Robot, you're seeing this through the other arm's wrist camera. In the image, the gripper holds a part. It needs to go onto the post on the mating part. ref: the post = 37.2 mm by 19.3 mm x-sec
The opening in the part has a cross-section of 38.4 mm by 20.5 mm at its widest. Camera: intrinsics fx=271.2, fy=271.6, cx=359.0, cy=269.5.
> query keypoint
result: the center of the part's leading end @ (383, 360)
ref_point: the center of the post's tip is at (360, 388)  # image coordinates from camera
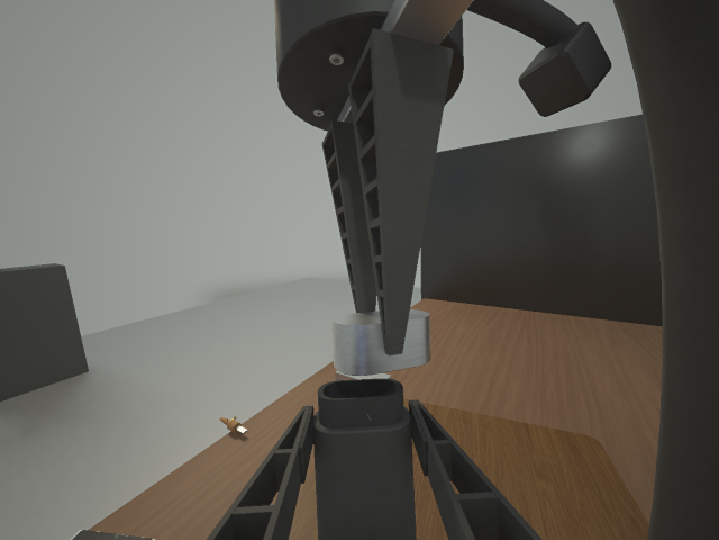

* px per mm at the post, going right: 2.3
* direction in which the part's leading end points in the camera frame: [0.04, 1.00, 0.02]
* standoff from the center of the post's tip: 11.6 mm
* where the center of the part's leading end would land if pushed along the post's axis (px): (384, 387)
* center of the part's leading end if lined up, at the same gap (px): (359, 361)

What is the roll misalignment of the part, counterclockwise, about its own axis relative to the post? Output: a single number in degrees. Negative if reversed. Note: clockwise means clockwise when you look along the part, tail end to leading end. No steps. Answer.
+18

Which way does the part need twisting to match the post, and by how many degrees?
Clockwise, 18°

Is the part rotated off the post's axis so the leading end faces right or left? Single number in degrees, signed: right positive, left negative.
0

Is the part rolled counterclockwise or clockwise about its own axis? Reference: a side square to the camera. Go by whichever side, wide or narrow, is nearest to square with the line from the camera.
counterclockwise

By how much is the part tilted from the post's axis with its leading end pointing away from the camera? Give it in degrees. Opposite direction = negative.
+1
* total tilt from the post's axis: 1°
